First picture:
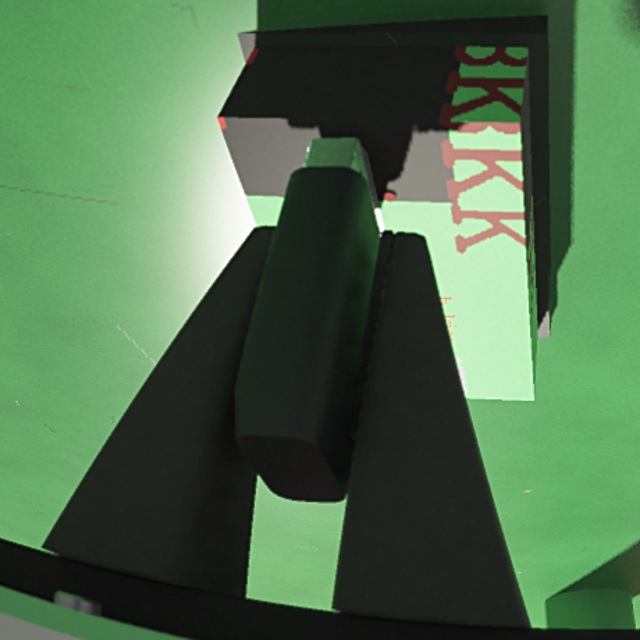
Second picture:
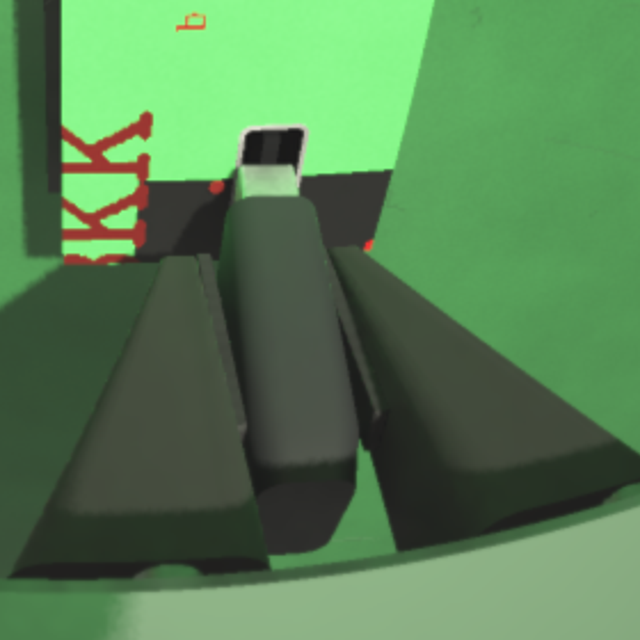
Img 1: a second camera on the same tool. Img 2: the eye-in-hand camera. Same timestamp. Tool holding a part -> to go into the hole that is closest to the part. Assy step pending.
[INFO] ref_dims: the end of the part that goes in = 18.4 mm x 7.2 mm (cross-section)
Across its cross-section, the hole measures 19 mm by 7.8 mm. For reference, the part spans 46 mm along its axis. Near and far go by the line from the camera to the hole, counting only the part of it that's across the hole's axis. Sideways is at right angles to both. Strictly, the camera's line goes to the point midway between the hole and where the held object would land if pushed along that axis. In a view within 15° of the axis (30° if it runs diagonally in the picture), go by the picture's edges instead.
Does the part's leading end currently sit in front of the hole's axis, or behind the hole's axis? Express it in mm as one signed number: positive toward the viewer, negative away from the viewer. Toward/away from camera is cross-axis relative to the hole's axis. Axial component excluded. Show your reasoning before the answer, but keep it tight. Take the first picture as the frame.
The first picture: tip at [346, 184], hole at [347, 194]
The second picture: tip at [258, 214], hole at [266, 183]
Let g be the gap along the axis, d the offset away from the first picture's camera, and s the offset to the right in the first picture
s ≈ -0.7 mm
In the first picture it looks -1.4 mm out along the axis: 0.75 g + 0.66 d = -1.4
In the second picture it looks 3.8 mm out along the axis: 0.7 g - 0.55 d - 0.46 s = 3.8
Solving: g = 1.7 mm, d = -4.1 mm
Answer: 4.1
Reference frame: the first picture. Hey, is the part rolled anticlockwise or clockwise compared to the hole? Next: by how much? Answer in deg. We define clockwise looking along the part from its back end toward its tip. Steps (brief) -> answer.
Across its tip, its midline runs from [322, 184] to [369, 183]
Matched to the hole, that would run from [322, 184] to [369, 183]
So it's rolled about 0°
Answer: 0°
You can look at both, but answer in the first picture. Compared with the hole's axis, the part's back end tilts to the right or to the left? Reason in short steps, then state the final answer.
Tip at [346, 184]
30 mm back along its center line: [311, 356]
If it were straight, that would be at [297, 356]
The difference has a component of 14.2 px to the right
At about 8.07 px/mm, that's 14.2 / 8.07 = 1.8 mm
Its back end leans asin(1.8 / 30) = 3° that way, so its tip points to the left
Answer: right
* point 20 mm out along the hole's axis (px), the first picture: [317, 299]
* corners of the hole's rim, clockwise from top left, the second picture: [245, 130], [305, 127], [285, 231], [230, 234]
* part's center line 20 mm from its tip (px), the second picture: [273, 330]
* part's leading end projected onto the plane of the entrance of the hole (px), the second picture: [256, 205]
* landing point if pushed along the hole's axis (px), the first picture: [348, 175]
